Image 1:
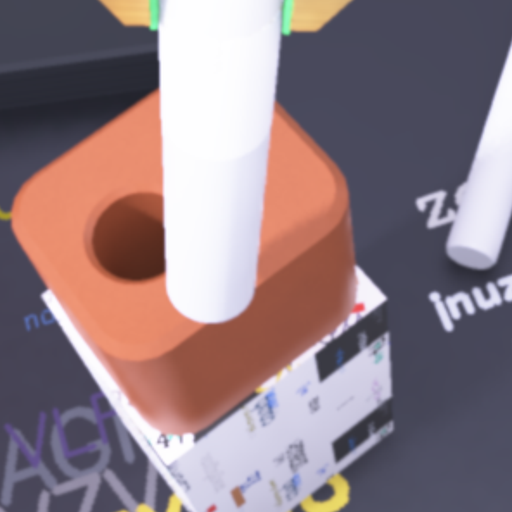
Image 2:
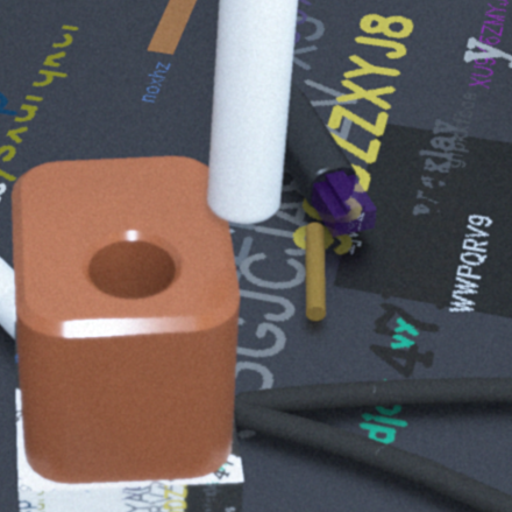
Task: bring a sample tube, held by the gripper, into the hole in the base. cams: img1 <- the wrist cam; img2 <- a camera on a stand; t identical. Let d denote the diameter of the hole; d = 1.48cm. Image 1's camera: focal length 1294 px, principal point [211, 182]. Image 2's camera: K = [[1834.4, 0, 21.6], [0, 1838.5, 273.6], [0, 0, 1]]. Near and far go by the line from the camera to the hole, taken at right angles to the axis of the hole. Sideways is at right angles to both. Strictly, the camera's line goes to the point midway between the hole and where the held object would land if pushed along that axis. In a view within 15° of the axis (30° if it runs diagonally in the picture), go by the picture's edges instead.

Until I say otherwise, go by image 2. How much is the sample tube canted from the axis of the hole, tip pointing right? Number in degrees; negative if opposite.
-1
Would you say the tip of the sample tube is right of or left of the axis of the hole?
right
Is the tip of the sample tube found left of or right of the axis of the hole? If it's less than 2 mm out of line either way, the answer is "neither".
right
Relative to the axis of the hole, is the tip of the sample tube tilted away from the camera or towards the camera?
towards
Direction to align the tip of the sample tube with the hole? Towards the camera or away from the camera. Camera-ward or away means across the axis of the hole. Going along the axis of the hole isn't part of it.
towards
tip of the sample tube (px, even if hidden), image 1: [211, 286]
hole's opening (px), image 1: [139, 232]
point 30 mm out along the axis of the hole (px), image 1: [95, 131]
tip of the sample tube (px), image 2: [243, 206]
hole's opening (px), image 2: [131, 264]
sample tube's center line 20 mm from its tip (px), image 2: [251, 98]
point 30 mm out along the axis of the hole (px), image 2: [131, 123]
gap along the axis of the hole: 10.3 mm
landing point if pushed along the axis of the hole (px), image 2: [240, 252]
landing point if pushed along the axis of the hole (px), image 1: [221, 314]
